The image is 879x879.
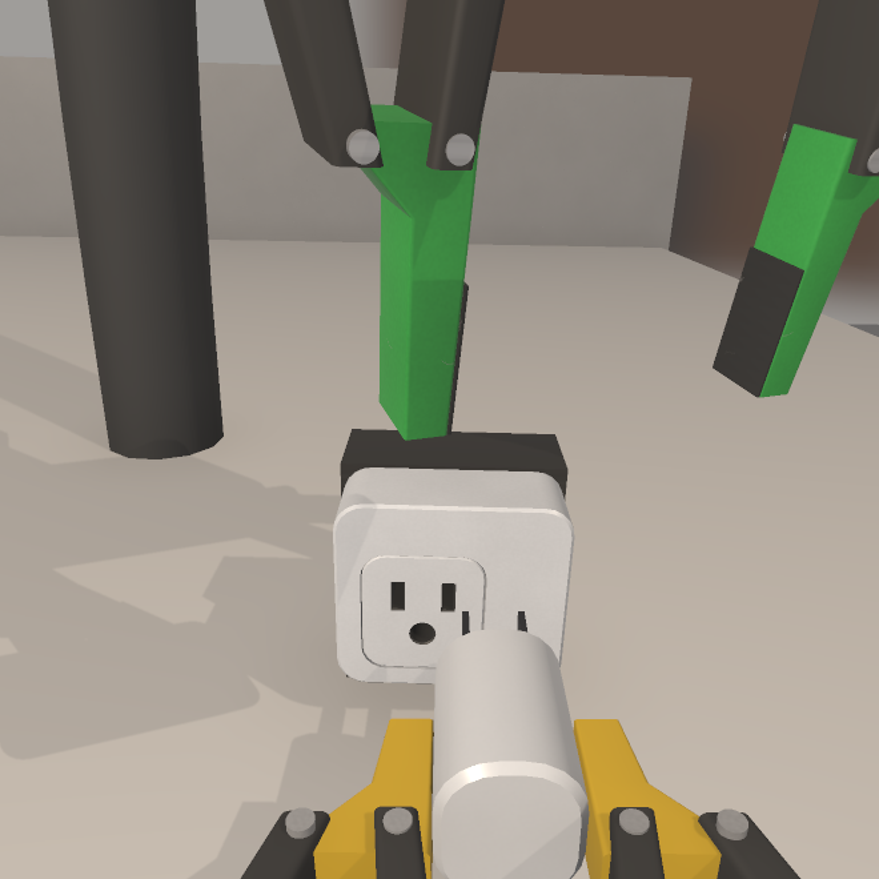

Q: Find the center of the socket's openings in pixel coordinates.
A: (422, 614)

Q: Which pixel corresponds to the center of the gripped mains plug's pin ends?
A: (492, 640)

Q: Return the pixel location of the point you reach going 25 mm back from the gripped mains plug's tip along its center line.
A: (499, 714)

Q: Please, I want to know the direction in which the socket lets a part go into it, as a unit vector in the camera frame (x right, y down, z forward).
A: [0.01, -0.39, 0.92]

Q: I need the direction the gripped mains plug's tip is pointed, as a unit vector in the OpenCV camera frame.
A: [0.01, -0.39, 0.92]

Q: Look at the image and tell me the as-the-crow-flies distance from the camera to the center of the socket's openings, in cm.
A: 19.7 cm

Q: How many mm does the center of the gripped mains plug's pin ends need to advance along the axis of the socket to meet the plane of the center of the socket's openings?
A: 14 mm

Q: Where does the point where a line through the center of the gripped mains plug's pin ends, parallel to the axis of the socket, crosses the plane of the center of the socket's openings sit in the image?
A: (489, 605)

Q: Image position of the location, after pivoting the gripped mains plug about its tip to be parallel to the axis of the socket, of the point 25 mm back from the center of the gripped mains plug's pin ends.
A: (499, 714)

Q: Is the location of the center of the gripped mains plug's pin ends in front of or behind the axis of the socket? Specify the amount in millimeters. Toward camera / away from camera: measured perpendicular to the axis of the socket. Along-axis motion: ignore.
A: 2 mm in front

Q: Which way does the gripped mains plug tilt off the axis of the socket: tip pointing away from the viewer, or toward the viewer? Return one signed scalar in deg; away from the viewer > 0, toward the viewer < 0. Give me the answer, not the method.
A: 0

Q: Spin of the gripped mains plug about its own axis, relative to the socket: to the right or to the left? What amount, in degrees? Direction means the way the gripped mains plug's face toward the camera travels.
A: 2 degrees left
